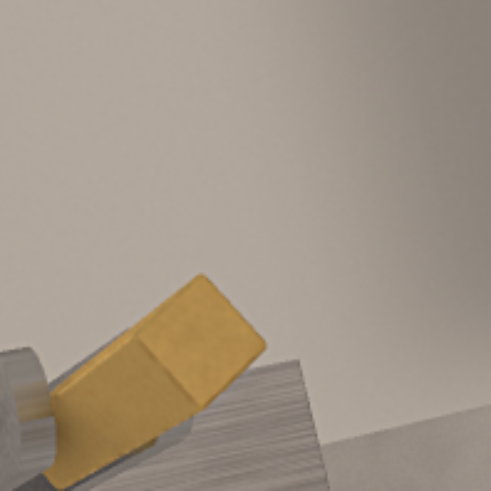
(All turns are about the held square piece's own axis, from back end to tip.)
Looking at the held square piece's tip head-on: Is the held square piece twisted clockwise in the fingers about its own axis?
No

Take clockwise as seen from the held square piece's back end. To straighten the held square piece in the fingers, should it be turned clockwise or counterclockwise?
Counterclockwise

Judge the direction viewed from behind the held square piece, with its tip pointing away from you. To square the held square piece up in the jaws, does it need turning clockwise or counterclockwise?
Counterclockwise

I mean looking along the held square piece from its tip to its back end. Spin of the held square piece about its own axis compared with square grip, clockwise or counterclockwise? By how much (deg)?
Counterclockwise, 31°
